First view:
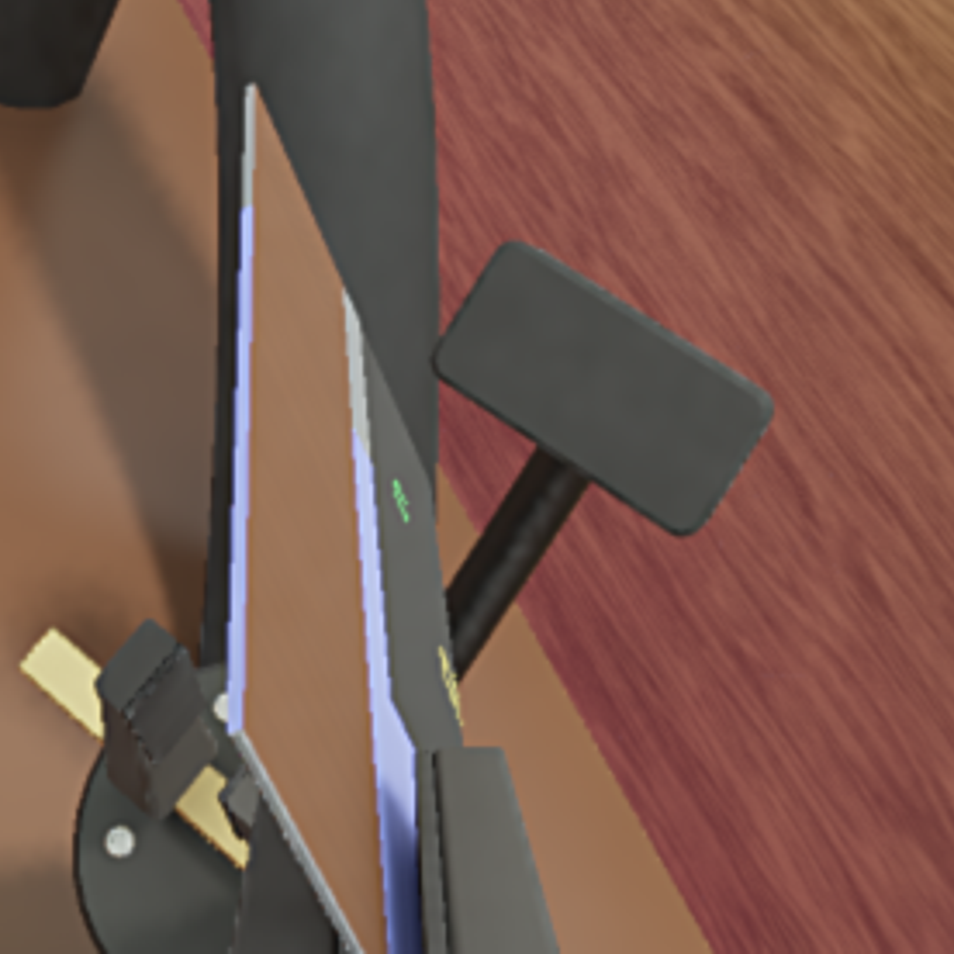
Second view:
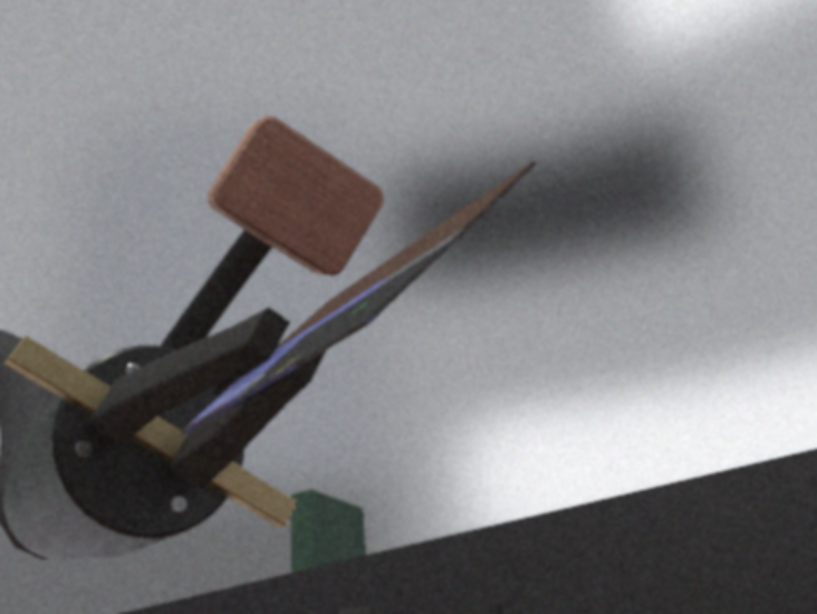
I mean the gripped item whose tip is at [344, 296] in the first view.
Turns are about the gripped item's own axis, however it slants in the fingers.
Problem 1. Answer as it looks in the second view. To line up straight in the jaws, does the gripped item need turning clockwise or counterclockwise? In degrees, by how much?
18 deg counterclockwise
